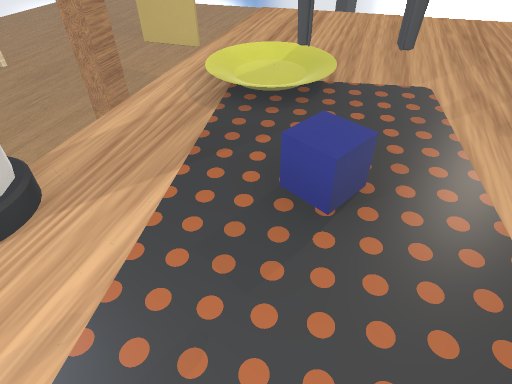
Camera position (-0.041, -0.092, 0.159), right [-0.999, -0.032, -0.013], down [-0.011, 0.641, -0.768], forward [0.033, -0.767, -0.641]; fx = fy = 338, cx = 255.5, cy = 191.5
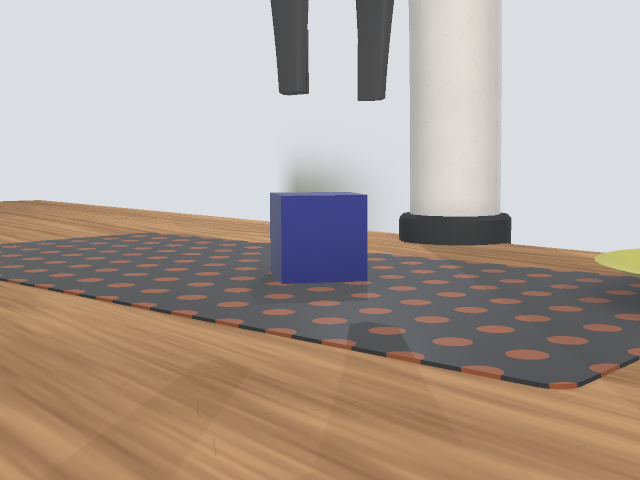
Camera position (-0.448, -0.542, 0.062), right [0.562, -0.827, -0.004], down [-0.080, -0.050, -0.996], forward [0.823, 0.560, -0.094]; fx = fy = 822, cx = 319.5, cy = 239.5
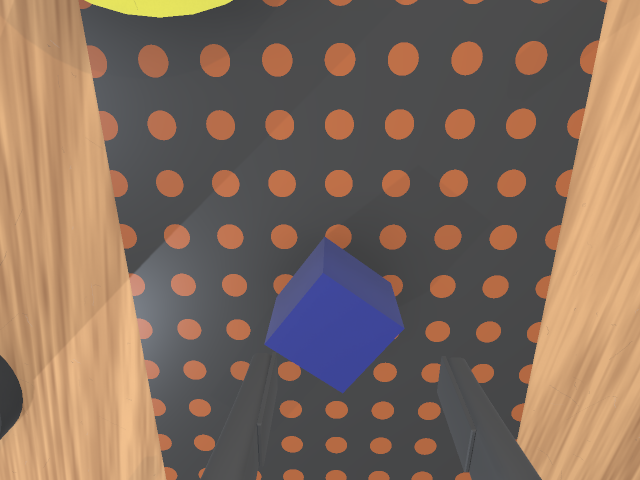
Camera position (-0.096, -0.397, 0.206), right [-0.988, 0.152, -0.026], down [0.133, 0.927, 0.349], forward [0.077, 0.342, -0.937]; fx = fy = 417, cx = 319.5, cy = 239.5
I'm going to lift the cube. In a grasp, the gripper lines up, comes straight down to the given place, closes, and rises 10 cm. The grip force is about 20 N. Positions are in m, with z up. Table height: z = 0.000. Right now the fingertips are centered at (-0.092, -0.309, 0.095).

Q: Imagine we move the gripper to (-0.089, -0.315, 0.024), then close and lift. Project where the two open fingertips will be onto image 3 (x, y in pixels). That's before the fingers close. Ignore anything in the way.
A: (287, 265) and (396, 267)

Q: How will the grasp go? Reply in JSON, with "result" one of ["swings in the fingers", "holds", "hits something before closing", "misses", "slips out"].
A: {"result": "slips out"}
